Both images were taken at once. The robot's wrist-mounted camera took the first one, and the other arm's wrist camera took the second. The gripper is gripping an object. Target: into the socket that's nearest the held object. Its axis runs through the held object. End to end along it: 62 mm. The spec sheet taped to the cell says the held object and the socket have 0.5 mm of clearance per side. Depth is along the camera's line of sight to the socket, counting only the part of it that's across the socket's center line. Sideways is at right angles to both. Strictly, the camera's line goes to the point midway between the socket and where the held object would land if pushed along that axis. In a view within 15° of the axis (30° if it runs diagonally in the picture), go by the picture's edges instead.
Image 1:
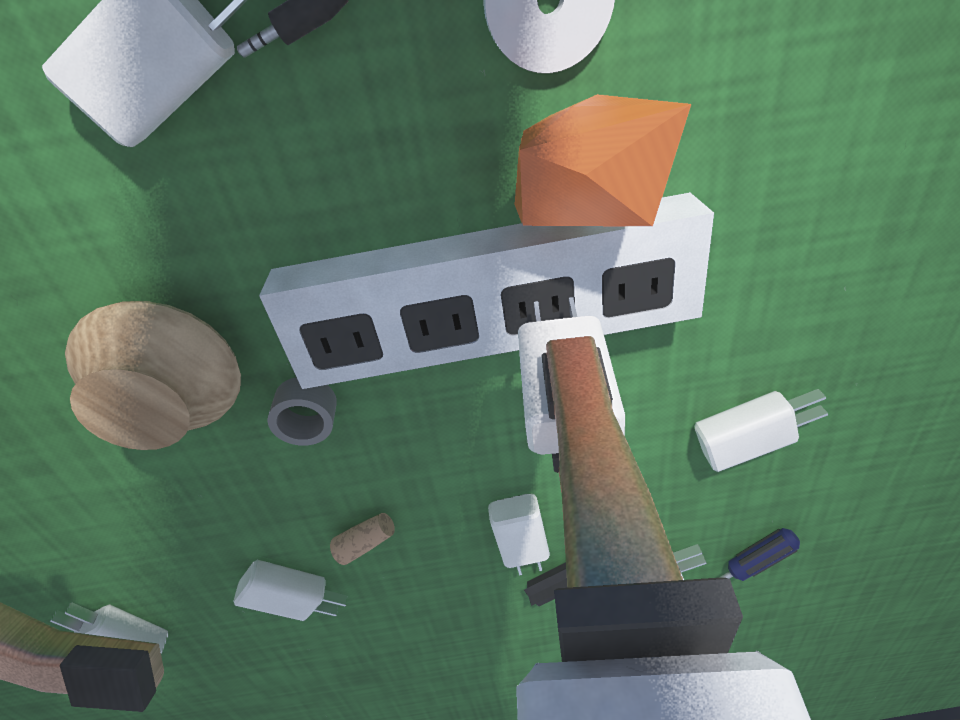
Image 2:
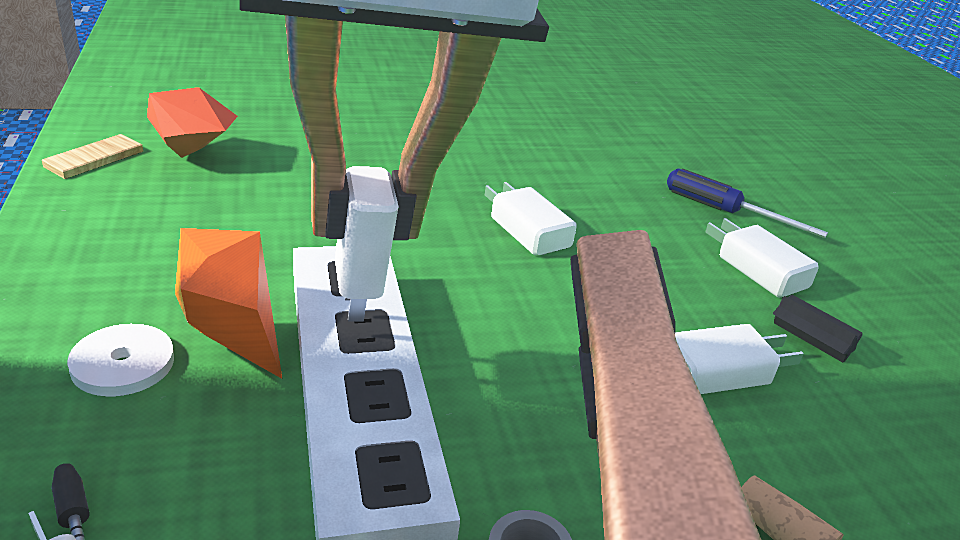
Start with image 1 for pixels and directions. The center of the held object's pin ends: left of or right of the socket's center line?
right

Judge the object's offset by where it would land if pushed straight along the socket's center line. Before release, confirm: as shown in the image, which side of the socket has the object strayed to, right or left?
Right

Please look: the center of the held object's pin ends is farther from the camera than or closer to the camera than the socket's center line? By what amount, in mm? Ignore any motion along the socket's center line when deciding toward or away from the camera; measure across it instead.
closer, 3 mm

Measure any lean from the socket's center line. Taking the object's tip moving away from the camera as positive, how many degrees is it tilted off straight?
-3°

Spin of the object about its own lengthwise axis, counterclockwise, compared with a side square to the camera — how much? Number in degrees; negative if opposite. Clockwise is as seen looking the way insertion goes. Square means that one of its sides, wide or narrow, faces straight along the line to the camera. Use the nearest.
-5

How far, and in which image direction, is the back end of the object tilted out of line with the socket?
7° to the left

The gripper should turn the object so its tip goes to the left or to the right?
So the tip goes to the left.

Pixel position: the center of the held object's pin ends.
[553, 305]

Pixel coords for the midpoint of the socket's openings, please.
[539, 307]

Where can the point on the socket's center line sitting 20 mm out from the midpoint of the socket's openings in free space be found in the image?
[549, 336]

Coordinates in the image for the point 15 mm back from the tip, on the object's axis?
[558, 331]

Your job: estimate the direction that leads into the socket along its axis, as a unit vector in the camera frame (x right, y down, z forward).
[-0.10, -0.59, 0.80]

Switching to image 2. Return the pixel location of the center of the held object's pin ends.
[353, 310]

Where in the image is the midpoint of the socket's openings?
[364, 330]

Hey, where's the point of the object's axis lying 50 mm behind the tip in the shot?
[367, 212]

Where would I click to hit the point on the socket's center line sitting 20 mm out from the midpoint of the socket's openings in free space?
[365, 291]

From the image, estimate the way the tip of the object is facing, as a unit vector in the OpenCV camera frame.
[-0.20, 0.76, 0.62]

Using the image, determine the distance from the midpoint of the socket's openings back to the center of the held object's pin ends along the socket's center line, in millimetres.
7 mm

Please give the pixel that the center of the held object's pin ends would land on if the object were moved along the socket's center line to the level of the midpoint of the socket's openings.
[353, 324]

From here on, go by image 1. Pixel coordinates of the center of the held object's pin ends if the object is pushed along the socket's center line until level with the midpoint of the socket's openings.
[549, 295]

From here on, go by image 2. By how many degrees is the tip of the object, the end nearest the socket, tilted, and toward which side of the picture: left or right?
5° to the left
